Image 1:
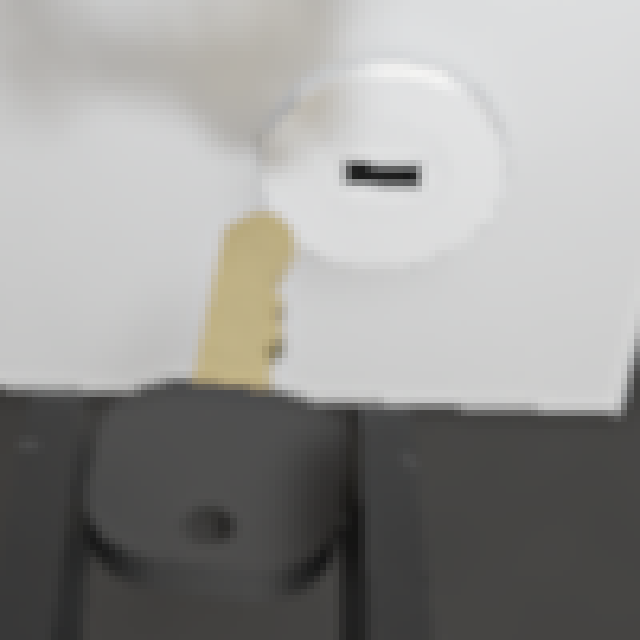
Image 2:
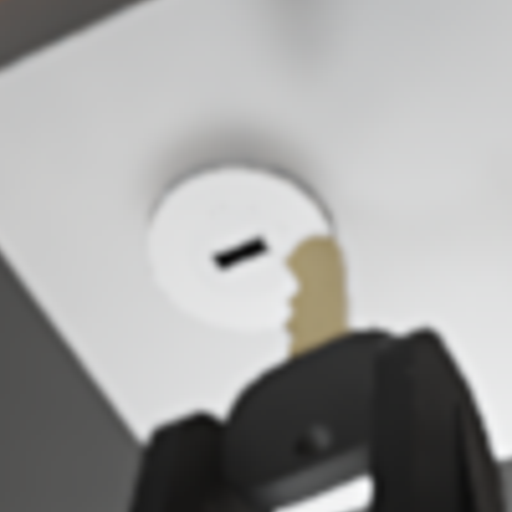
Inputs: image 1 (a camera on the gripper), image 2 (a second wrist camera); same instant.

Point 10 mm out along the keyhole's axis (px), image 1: (385, 243)
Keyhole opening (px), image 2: (240, 253)
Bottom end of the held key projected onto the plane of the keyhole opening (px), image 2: (315, 215)
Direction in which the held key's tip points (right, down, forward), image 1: [0.14, -0.73, 0.67]
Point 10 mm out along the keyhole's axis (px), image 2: (232, 300)
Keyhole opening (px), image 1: (382, 174)
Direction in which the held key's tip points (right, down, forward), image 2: [-0.02, -0.62, 0.79]
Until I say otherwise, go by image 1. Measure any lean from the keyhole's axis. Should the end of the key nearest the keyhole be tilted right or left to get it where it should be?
left
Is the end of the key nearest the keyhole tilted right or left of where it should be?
right
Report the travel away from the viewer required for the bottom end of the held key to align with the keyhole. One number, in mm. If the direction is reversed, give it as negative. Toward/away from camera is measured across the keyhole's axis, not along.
-0.1
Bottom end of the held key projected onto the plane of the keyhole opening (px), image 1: (266, 178)
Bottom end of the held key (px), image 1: (265, 222)
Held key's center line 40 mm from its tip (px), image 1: (206, 545)
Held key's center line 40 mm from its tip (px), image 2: (322, 457)
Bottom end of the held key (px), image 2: (312, 244)
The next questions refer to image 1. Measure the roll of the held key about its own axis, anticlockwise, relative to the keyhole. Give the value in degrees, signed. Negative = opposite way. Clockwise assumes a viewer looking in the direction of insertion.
0
